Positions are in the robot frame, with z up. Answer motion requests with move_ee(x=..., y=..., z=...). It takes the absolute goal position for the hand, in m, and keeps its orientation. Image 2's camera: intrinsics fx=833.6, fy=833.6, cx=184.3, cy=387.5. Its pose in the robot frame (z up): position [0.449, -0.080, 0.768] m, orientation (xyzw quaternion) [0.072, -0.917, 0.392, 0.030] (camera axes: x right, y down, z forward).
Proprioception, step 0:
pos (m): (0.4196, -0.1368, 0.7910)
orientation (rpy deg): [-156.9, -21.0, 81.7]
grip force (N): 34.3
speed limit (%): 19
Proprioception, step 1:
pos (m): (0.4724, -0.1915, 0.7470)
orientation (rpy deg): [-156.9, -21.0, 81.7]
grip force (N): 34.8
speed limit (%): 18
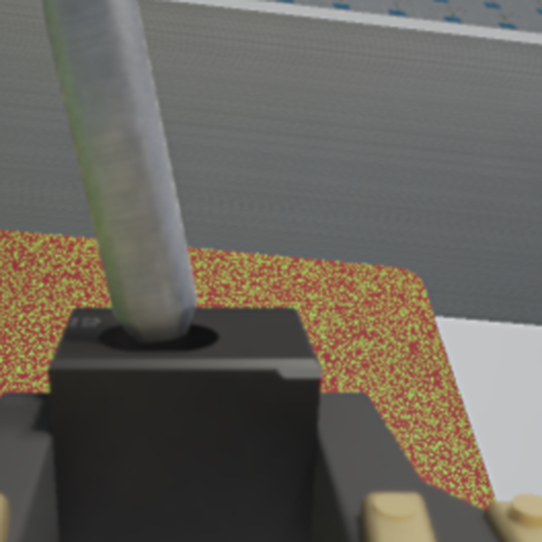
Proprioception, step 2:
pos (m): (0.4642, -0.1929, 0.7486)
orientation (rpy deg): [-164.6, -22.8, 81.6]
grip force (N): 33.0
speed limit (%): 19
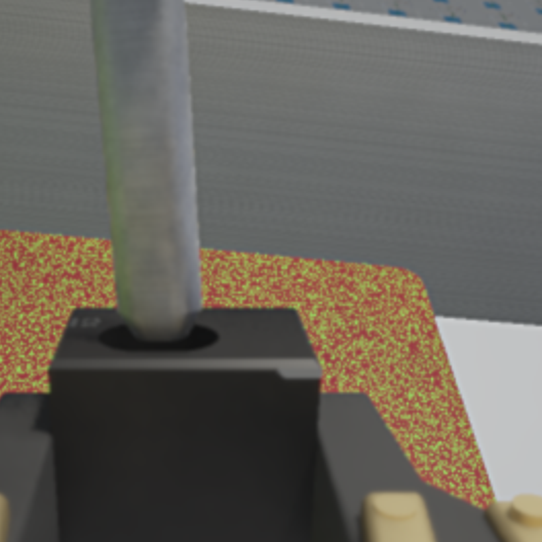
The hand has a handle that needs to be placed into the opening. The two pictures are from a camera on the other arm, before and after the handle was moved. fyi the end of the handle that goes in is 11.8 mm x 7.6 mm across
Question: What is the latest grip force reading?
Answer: 33.0 N
